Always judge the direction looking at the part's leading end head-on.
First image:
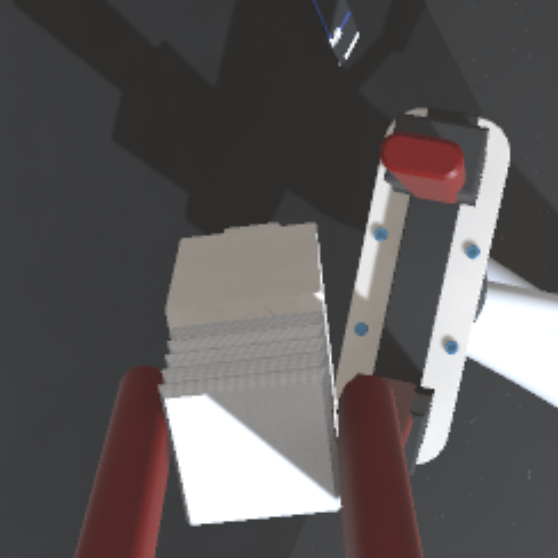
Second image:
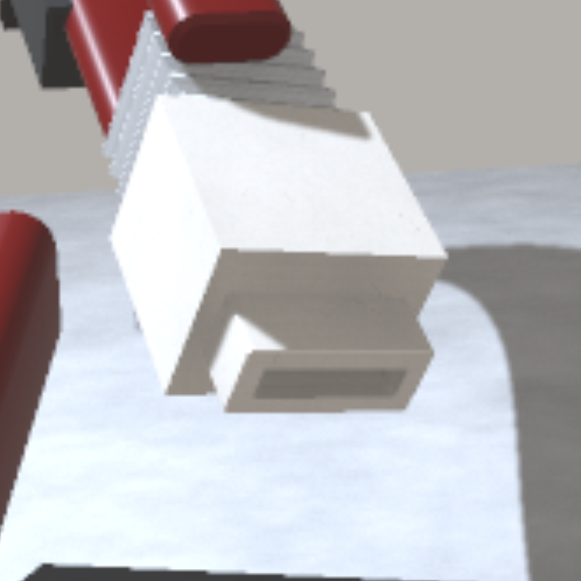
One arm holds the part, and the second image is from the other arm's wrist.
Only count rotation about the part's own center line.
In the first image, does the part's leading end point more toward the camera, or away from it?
Away

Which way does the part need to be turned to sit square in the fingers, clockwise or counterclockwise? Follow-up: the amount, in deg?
10 degrees counterclockwise

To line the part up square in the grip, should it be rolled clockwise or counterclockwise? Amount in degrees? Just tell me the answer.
10 degrees counterclockwise
